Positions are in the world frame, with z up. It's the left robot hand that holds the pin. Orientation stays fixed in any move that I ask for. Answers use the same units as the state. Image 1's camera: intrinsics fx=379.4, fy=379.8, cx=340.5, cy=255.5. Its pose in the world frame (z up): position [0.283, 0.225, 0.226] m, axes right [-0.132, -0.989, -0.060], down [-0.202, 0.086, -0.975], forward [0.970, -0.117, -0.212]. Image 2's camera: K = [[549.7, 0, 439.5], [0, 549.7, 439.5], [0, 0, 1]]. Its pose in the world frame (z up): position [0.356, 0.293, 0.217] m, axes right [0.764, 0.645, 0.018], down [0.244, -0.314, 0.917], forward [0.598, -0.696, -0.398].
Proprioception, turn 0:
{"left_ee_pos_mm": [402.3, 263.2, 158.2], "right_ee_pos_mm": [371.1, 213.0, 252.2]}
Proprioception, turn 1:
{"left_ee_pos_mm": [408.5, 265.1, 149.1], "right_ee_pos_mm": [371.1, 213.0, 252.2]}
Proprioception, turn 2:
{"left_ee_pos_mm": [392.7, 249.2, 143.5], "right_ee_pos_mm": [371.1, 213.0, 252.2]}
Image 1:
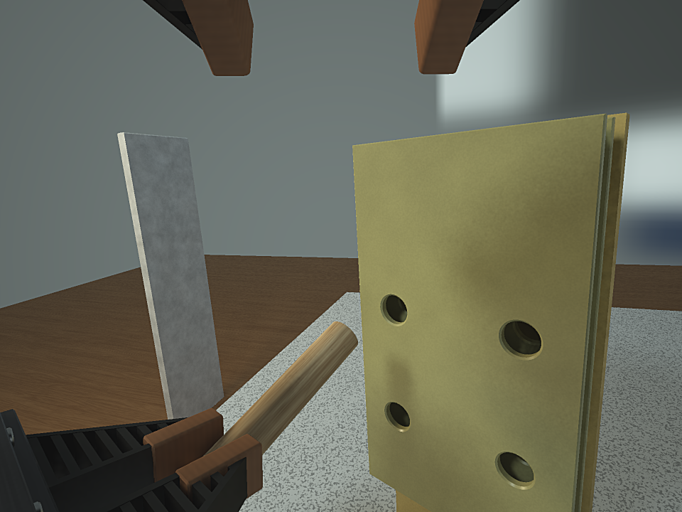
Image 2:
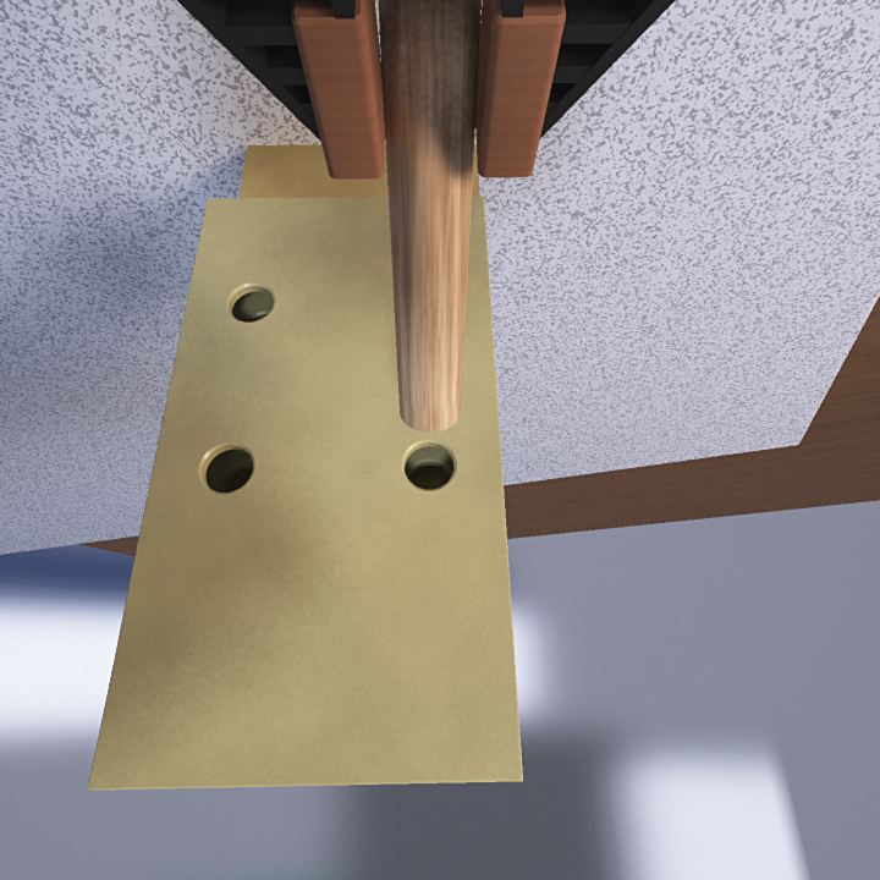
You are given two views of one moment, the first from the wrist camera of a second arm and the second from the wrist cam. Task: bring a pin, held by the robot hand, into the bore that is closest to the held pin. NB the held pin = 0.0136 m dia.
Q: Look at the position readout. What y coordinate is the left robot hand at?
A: 249.2 mm
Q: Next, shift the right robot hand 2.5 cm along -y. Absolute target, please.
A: [371.1, 188.0, 252.2]
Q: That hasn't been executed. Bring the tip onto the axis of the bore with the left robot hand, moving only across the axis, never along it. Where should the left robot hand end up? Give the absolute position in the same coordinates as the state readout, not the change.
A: [392.1, 248.7, 143.4]
